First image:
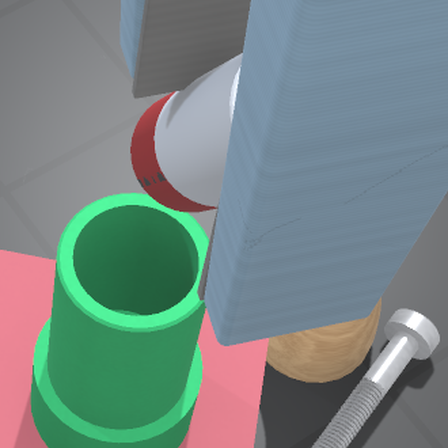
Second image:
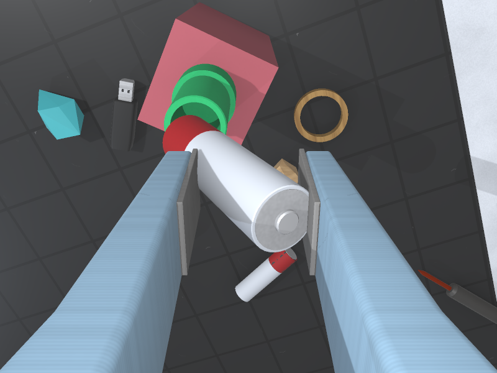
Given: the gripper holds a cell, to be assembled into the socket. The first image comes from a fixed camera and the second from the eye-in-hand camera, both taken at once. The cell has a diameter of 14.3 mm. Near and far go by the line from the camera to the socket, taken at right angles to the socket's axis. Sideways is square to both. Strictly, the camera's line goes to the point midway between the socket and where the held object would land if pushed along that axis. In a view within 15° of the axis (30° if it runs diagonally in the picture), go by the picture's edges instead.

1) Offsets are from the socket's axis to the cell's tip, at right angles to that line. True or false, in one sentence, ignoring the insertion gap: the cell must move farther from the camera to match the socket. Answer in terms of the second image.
True, it must move farther from the camera.

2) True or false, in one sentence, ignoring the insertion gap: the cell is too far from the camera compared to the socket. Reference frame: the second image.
False, it is not too far from the camera.

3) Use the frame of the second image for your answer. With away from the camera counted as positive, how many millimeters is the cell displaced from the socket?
-4 mm

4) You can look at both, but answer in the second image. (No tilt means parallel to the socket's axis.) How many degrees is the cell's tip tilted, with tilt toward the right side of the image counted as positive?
-26.8°

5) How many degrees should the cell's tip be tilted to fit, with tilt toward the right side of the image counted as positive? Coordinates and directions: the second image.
26.8°
